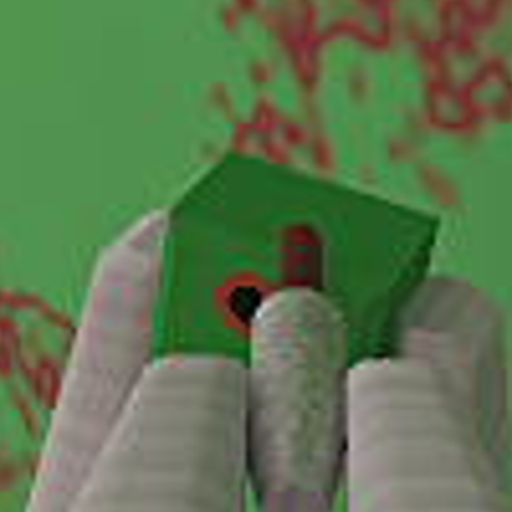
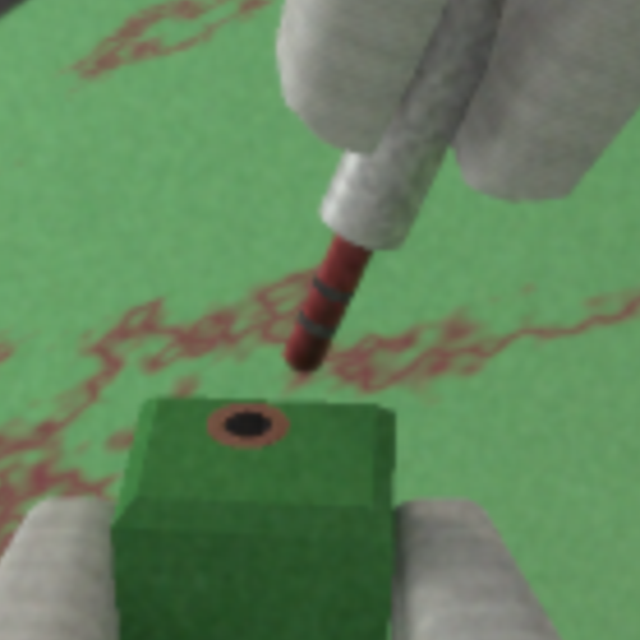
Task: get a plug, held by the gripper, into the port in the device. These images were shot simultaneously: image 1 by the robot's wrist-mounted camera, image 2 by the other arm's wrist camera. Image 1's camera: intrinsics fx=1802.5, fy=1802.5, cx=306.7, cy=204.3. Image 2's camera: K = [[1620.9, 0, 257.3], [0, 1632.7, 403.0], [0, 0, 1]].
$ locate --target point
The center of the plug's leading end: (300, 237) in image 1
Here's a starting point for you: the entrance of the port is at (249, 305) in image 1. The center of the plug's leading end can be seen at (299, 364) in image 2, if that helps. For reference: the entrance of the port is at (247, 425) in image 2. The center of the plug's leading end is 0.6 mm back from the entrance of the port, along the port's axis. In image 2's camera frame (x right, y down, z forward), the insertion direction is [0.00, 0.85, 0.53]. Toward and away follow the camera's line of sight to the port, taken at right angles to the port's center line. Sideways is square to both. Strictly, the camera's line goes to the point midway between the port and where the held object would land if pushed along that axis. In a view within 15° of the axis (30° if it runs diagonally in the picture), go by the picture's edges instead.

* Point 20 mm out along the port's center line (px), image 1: (152, 419)
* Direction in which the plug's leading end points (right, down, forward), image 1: [0.01, -0.49, 0.87]
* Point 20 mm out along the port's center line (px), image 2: (246, 195)
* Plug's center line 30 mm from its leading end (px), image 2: (444, 44)
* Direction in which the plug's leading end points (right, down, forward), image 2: [-0.35, 0.78, 0.53]
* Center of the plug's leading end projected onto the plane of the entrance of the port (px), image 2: (298, 370)
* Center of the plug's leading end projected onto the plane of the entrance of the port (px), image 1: (303, 234)
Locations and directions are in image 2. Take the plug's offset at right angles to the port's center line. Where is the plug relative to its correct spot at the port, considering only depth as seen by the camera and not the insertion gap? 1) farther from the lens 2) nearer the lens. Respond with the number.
1
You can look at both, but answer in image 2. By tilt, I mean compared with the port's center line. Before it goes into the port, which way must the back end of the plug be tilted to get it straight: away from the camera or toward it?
The back end must be tilted 2° away from the camera.
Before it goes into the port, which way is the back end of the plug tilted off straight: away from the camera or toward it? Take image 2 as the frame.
The back end is tilted 2° toward the camera.
